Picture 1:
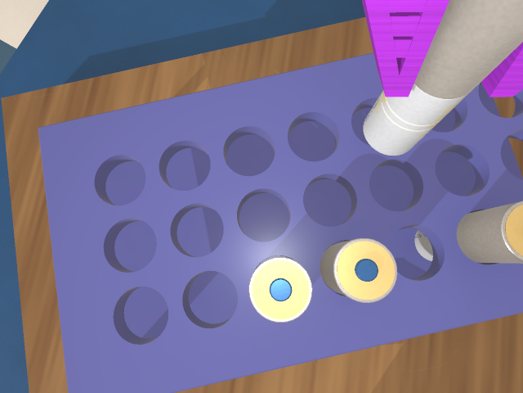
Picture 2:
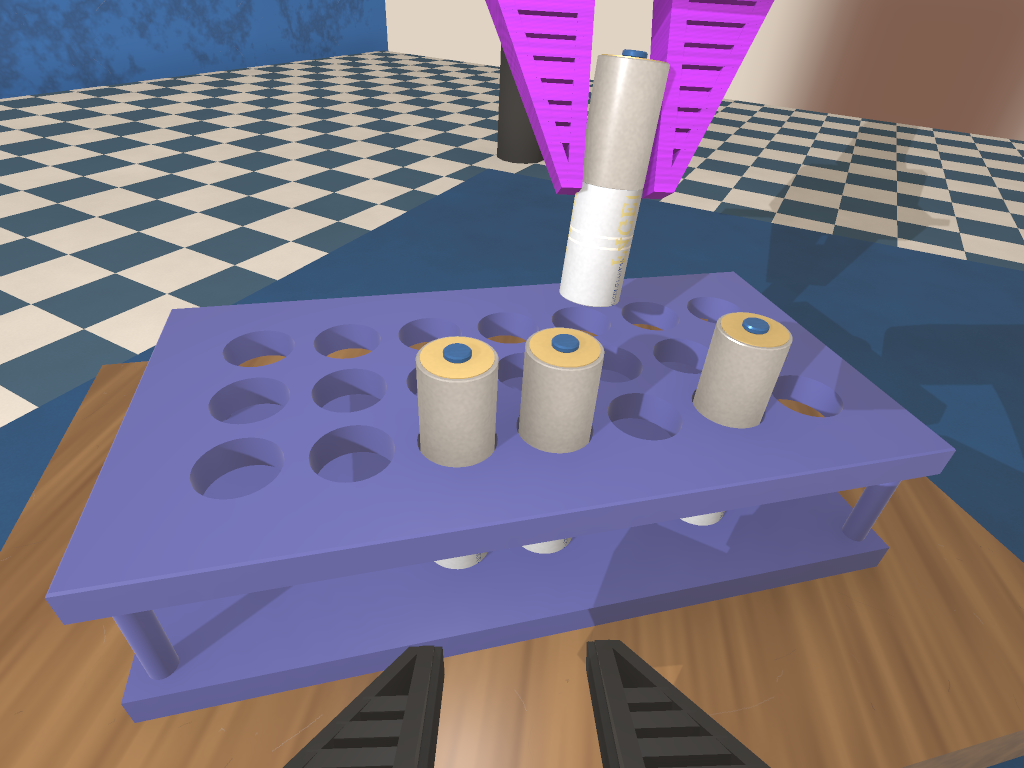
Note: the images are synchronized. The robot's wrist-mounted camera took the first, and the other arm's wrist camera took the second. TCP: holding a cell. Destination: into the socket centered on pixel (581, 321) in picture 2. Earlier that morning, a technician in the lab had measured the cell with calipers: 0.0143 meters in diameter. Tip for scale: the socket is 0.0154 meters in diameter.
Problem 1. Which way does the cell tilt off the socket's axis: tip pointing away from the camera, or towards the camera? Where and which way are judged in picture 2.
towards
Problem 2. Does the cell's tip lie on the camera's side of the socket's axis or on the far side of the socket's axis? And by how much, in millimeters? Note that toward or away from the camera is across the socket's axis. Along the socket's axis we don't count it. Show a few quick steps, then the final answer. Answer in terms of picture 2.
Picture 2: tip at (588, 296), socket at (581, 321)
Picture 1: tip at (389, 131), socket at (377, 122)
Let g be the gap along the axis, d the offset away from picture 2's camera, and s the offset to the right in picture 2
s ≈ 1.0 mm
In picture 2 it looks 6.0 mm out along the axis: 0.87 g + 0.49 d = 6.0
In picture 1 it looks -0.2 mm out along the axis: 0.45 g + 0.79 d + 0.4 s = -0.2
Solving: g = 10.8 mm, d = -6.9 mm
So: camera's side, 6.9 mm
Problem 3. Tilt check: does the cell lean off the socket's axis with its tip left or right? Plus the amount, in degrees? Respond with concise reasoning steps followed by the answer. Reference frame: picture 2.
Tip at (588, 296)
50 mm back along its center line: (634, 58)
If it were straight, that would be at (623, 58)
The difference has a component of 10.7 px right
At about 5.24 px/mm, that's 10.7 / 5.24 = 2.0 mm
Its back end leans asin(2.0 / 50) = 2° that way, so its tip points left
So: left, 2°
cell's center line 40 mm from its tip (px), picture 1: (488, 9)
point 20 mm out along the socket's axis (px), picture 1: (401, 90)
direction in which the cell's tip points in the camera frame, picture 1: [-0.03, 0.29, 0.96]
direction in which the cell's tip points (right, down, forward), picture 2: [-0.11, 0.87, 0.48]
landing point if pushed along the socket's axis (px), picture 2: (583, 335)
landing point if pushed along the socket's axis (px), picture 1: (377, 144)
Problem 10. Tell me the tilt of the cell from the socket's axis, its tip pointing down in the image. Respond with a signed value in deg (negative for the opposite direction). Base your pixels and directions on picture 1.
7
